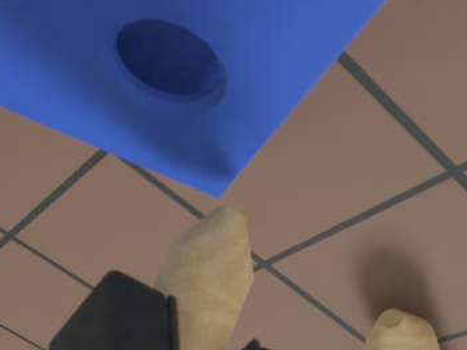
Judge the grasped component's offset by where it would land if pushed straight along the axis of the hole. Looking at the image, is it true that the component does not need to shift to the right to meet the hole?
Yes
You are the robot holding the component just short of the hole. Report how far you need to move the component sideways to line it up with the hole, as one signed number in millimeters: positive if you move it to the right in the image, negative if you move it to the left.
-18.5 mm
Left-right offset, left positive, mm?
-18.5 mm
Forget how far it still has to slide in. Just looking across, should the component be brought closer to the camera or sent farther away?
closer
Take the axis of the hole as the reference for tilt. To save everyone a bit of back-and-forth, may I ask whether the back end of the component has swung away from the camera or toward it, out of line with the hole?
Away
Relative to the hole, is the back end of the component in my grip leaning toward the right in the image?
No
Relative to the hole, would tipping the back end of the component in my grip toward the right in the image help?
Yes
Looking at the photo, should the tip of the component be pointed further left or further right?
It should be pointed further left.
